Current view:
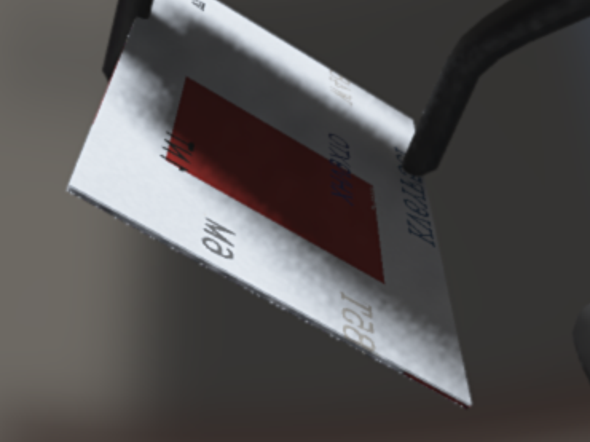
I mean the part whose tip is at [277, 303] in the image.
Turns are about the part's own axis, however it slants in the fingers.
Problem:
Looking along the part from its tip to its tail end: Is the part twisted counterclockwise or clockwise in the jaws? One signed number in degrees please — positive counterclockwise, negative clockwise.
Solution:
-15
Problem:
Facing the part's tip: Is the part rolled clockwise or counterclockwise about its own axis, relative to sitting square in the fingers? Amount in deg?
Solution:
clockwise, 15 degrees
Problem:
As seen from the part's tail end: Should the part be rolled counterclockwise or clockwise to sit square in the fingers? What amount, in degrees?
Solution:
clockwise, 15 degrees
